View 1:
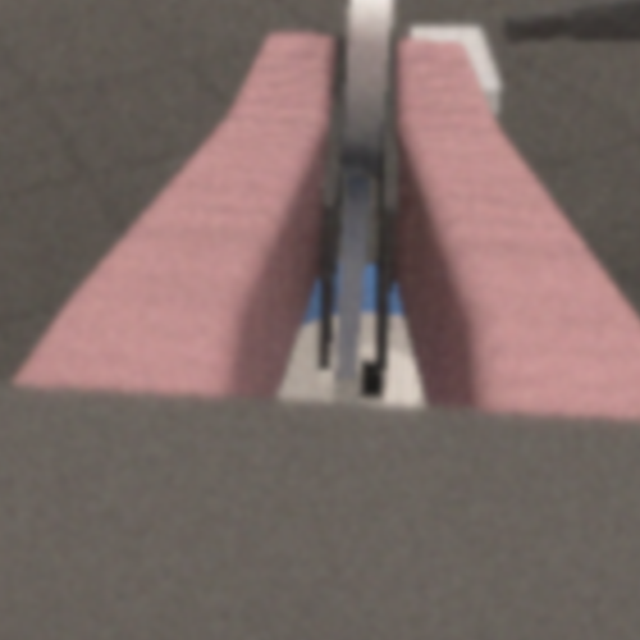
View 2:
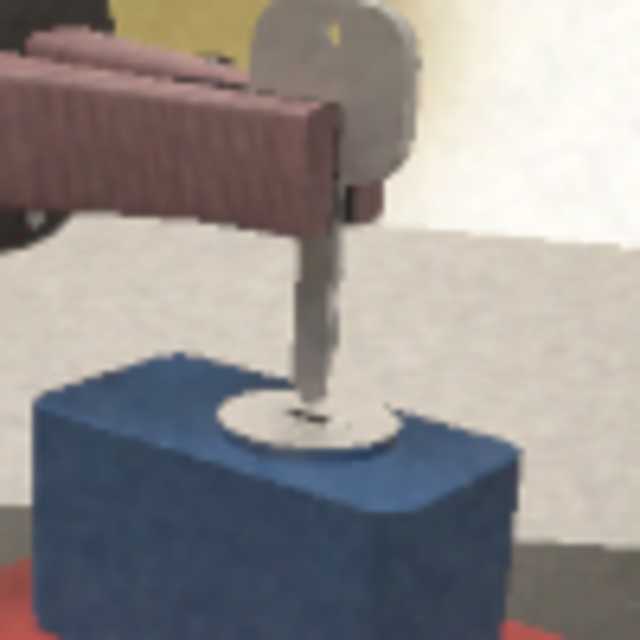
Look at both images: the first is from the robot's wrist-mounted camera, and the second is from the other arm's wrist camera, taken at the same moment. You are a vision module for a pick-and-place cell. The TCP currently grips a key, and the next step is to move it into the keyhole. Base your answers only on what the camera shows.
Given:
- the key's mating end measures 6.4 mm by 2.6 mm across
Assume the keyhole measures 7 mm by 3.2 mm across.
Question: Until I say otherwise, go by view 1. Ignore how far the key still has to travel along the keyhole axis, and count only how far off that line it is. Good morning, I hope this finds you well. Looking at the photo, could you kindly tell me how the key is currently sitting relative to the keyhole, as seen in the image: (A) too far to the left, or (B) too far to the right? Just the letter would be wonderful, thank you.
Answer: A

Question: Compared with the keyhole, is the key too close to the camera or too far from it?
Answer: Too close
